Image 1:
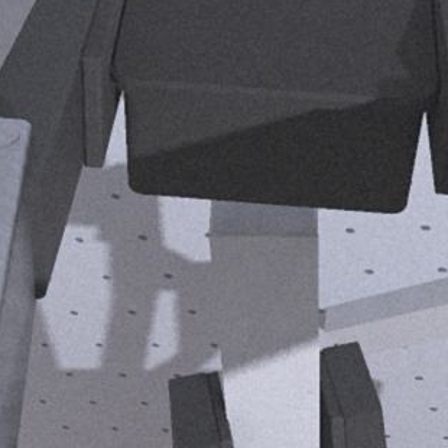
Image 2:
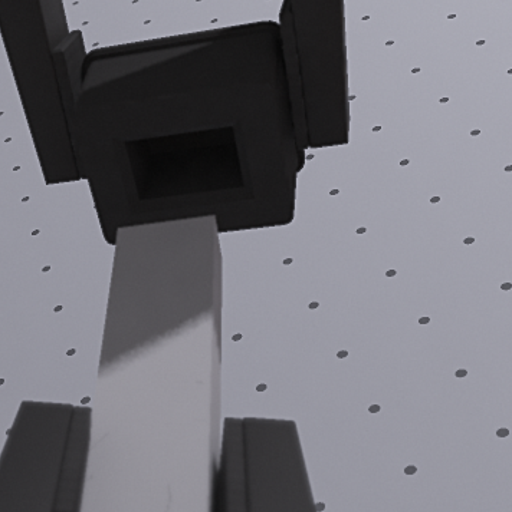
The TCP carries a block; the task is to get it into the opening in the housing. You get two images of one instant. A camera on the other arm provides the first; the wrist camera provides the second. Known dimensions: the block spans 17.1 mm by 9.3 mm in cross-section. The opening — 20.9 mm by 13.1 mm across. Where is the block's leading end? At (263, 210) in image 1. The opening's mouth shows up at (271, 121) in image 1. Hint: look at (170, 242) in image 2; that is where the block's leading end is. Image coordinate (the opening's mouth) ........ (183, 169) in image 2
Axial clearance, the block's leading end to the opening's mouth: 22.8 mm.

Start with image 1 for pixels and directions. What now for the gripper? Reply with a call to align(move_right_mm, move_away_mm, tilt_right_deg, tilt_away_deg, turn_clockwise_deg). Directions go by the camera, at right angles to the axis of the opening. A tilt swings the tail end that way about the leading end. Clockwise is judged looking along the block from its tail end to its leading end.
align(0.3, -1.7, -4, 0, -2)

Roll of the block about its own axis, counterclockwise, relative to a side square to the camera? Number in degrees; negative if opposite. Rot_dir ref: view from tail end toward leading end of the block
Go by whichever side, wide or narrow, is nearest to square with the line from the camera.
4

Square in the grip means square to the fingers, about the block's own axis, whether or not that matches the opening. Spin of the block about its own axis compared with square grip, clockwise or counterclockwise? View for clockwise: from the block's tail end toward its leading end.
Counterclockwise

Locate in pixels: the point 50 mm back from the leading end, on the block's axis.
(272, 379)

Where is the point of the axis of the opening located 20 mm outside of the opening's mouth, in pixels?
(265, 207)

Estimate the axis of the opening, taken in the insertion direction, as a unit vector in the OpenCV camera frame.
[0.02, -0.78, -0.63]

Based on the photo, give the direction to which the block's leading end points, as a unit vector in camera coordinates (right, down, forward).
[-0.06, -0.78, -0.63]

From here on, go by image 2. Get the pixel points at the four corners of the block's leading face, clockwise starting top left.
(122, 228), (211, 216), (218, 255), (130, 267)

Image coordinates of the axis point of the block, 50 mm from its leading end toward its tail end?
(156, 428)

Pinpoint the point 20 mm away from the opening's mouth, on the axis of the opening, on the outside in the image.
(172, 225)

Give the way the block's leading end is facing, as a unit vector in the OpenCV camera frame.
[0.07, -0.65, 0.76]

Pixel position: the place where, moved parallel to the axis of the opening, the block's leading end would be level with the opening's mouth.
(184, 177)

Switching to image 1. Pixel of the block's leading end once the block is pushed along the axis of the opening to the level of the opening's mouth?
(270, 112)
